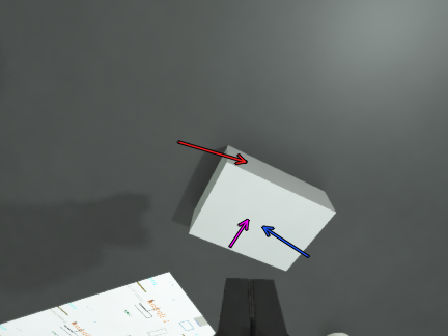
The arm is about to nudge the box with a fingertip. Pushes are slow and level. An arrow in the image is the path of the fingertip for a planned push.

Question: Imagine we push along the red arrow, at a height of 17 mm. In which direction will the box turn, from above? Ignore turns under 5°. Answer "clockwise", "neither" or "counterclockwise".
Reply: clockwise
